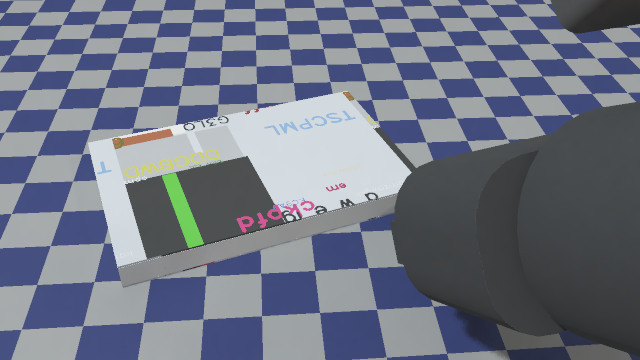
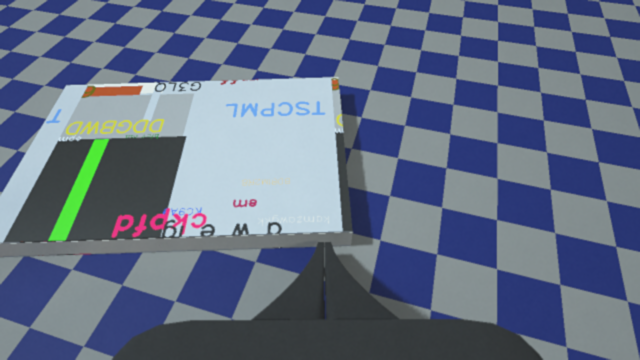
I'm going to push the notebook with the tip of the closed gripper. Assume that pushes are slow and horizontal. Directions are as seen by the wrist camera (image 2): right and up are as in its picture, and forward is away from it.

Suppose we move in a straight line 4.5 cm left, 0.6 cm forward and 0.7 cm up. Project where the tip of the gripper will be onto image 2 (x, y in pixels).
[218, 235]

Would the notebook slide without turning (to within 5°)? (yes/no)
yes
